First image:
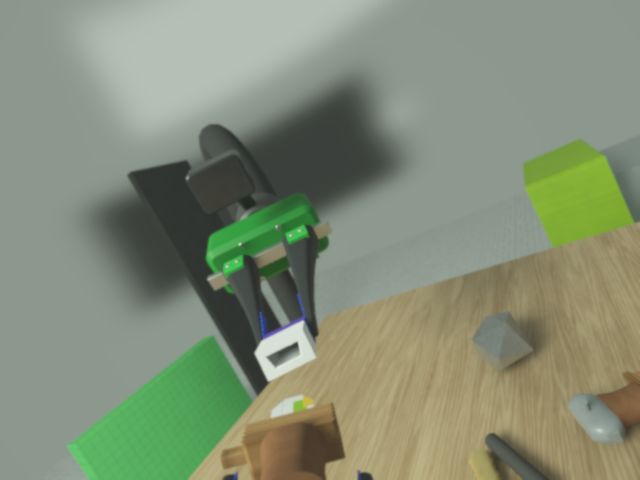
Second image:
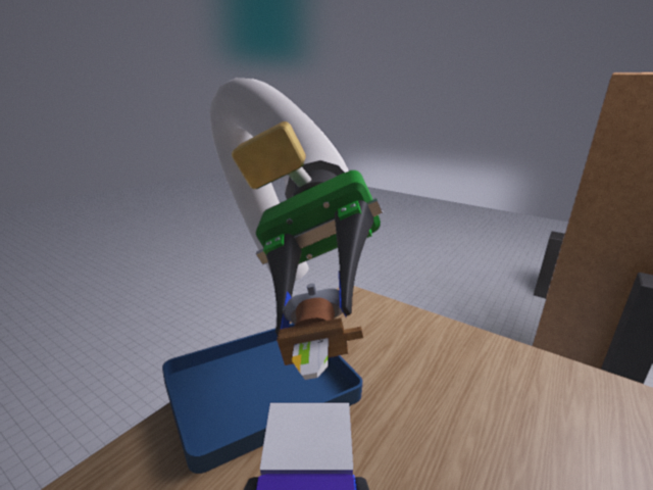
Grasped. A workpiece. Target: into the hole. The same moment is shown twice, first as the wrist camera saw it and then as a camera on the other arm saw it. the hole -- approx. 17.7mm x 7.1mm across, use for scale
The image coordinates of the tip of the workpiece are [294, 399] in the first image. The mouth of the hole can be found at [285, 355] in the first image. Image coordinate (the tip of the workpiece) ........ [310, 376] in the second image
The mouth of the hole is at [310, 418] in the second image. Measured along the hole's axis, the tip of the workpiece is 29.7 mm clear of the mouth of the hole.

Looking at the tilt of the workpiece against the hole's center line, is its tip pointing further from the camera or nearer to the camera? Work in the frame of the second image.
Nearer
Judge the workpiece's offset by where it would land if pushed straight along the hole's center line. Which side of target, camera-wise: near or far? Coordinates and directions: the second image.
Far.
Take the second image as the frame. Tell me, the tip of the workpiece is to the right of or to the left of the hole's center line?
Left
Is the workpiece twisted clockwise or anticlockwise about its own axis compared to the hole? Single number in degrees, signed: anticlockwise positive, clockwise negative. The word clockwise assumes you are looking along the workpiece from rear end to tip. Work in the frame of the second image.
-13
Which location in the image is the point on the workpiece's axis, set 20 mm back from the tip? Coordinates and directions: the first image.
[294, 429]
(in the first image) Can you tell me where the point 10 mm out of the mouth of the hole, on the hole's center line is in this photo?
[283, 361]
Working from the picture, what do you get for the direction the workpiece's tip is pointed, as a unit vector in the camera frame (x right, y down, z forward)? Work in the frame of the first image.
[-0.07, -0.12, 0.99]
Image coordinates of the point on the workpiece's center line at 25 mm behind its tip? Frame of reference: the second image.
[312, 342]
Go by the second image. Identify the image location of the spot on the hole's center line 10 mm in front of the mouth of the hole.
[311, 395]
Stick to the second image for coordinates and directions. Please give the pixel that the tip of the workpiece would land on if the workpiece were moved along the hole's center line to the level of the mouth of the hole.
[307, 439]
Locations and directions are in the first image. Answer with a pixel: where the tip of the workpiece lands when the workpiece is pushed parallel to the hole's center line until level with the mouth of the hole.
[297, 374]
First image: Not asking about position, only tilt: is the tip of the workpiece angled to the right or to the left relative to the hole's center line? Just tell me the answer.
Left
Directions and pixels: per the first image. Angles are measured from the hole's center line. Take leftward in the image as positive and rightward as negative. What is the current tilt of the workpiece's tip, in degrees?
4°
